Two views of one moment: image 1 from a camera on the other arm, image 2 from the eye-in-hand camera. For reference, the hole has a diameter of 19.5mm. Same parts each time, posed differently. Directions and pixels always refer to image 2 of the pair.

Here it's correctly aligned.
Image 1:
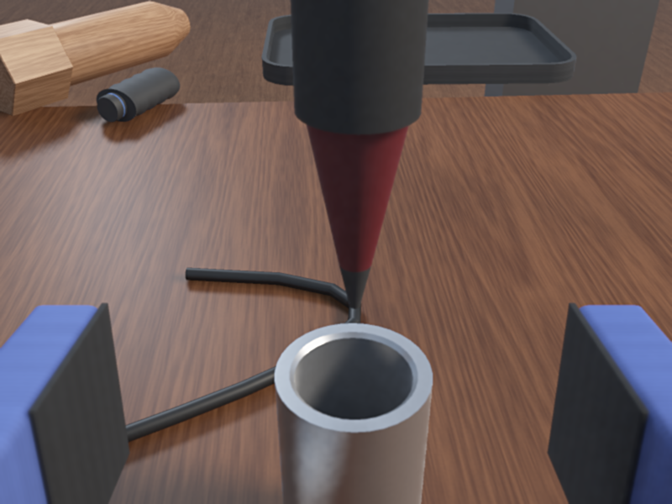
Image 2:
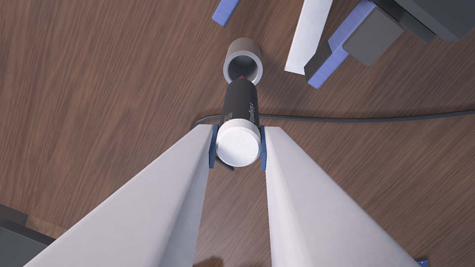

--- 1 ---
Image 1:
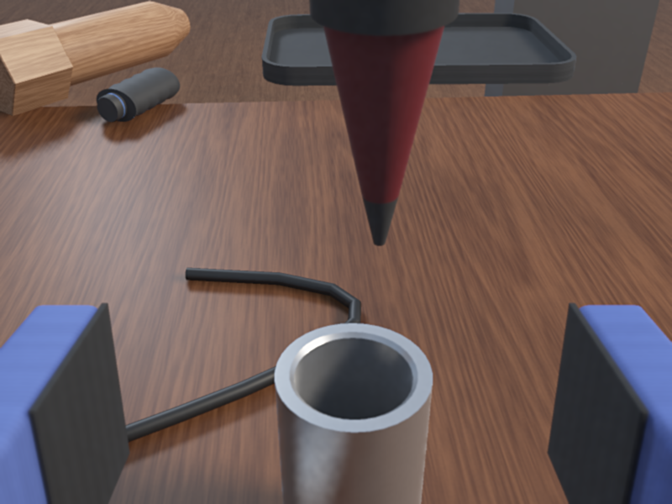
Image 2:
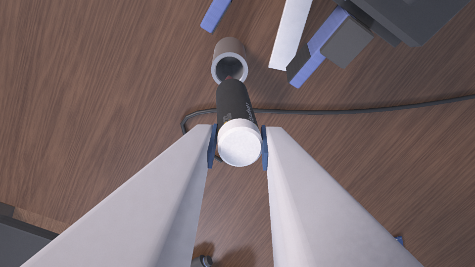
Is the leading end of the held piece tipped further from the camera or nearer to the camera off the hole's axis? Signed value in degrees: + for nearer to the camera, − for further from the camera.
-3
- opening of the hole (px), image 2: (229, 70)
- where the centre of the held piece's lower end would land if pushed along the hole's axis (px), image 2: (229, 63)

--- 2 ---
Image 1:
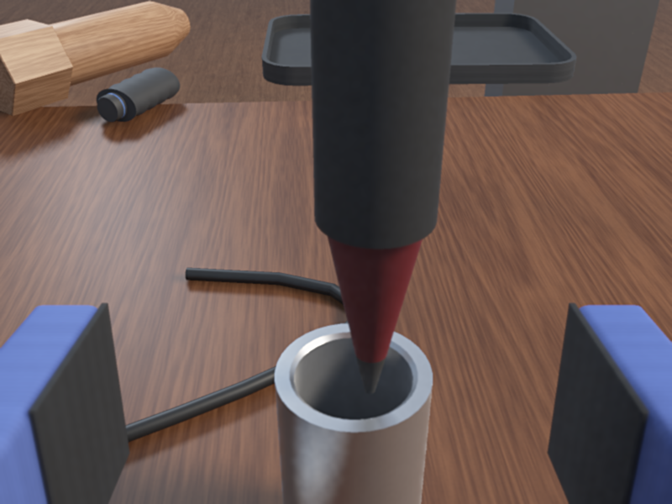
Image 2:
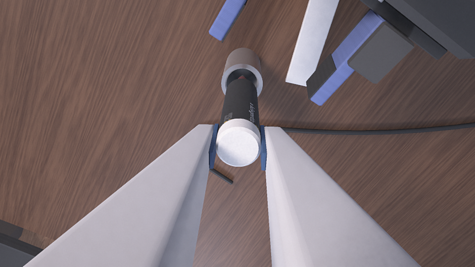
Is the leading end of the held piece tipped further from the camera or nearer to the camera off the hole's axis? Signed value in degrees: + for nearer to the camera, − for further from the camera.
0
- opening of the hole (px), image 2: (241, 84)
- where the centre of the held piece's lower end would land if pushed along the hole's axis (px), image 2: (242, 76)

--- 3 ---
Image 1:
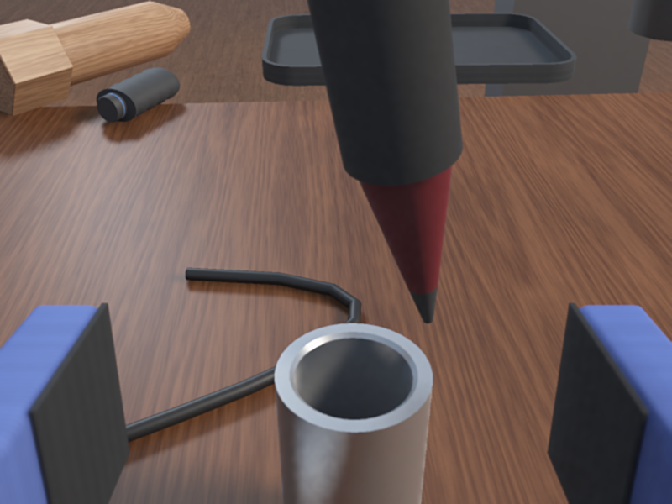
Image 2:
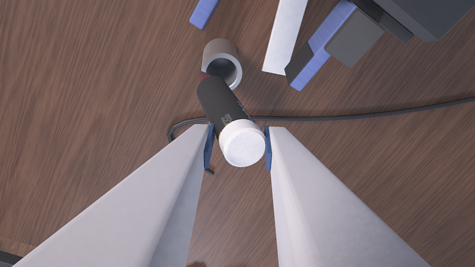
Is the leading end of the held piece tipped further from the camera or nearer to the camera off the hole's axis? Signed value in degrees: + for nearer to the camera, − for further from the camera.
1
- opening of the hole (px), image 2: (221, 73)
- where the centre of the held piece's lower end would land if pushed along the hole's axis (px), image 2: (201, 68)
